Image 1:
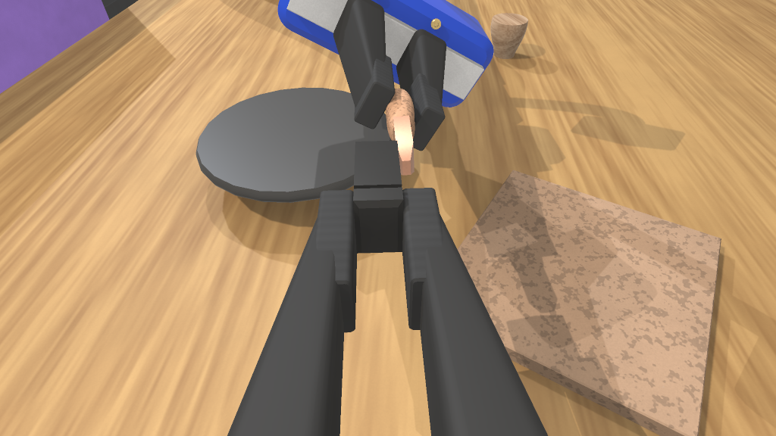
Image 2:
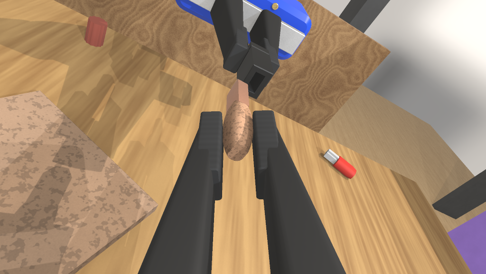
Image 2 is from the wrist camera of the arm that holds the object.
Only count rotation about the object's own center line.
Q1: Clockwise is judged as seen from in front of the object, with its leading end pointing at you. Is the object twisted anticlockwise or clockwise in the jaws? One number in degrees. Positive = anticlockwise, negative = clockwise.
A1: 32

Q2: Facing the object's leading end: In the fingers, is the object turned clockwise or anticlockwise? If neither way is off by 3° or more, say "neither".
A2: Anticlockwise

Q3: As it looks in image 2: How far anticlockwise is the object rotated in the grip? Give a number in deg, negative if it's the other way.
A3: -32

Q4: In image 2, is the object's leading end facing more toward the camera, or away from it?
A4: Away

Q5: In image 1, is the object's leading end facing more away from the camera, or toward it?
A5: Toward
